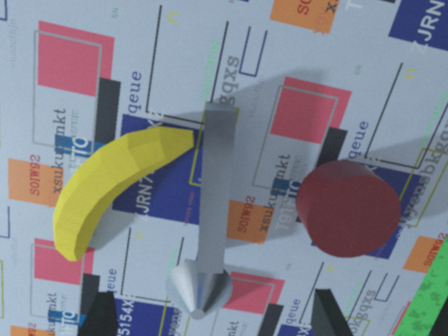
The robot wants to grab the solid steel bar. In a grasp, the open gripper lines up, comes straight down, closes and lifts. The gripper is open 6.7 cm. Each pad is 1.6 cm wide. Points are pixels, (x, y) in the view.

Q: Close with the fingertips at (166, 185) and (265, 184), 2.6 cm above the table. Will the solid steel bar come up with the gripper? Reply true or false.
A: true
